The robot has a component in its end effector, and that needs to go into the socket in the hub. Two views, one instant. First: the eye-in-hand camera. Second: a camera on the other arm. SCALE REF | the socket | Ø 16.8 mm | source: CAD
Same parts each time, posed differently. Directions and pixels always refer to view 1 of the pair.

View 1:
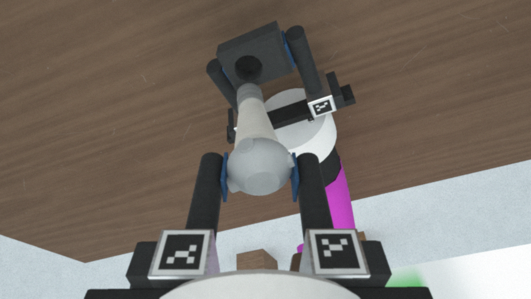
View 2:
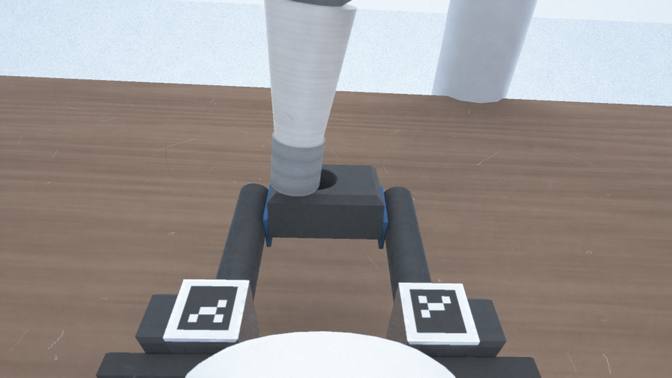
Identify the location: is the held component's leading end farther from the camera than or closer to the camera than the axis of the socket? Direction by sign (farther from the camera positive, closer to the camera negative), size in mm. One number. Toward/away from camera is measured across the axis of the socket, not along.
14
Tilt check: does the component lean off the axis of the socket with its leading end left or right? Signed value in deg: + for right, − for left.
-6
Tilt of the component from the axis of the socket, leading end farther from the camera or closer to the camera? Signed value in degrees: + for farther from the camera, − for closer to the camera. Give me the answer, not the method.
1
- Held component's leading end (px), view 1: (249, 93)
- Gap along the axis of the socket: 5 mm

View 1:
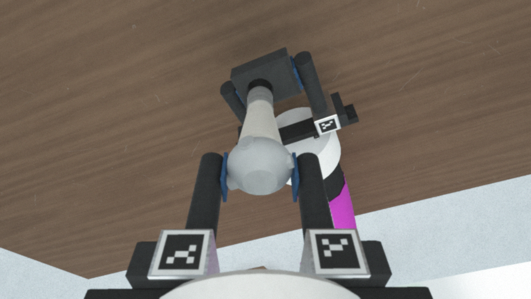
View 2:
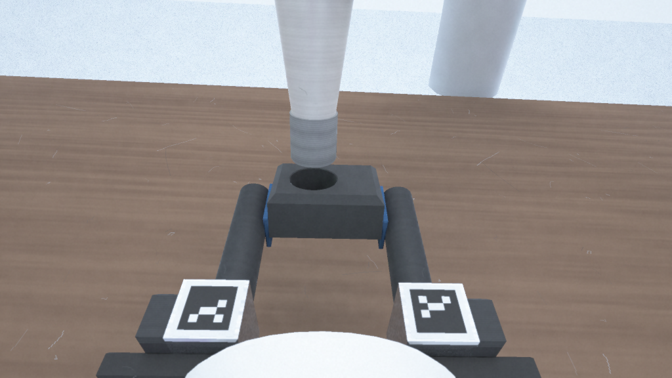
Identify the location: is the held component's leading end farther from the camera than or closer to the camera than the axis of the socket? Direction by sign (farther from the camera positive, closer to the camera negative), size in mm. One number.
0
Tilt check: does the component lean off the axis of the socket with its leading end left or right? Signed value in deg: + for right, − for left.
0
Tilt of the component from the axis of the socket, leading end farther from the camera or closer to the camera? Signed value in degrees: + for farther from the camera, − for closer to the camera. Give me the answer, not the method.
0
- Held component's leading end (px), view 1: (260, 96)
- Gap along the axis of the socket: 8 mm

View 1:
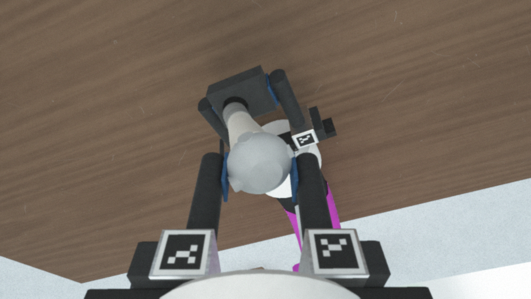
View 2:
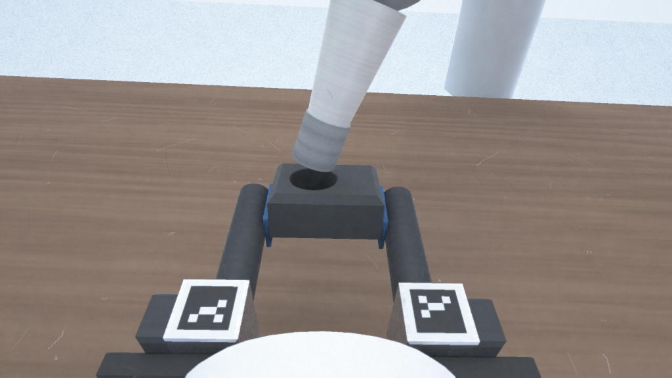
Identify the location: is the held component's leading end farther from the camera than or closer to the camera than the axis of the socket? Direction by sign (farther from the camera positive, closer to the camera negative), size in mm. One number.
0
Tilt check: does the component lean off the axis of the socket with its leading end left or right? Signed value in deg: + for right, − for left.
-13
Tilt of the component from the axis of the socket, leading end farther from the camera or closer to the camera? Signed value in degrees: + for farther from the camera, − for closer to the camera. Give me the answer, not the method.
13
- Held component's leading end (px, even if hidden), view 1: (234, 113)
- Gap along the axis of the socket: 7 mm
